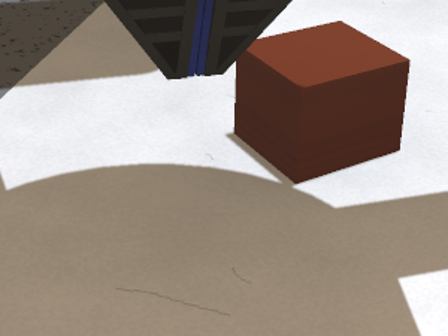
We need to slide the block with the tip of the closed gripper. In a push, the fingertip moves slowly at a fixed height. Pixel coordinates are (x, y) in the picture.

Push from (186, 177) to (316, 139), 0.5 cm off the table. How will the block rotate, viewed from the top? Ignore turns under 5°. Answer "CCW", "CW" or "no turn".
CCW
